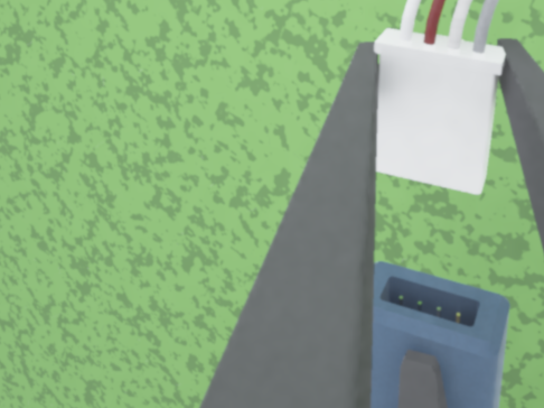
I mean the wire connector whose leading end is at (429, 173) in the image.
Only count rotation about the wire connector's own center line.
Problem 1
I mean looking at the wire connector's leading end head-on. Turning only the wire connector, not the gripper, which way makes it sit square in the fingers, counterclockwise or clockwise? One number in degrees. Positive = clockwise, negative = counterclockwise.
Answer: 16
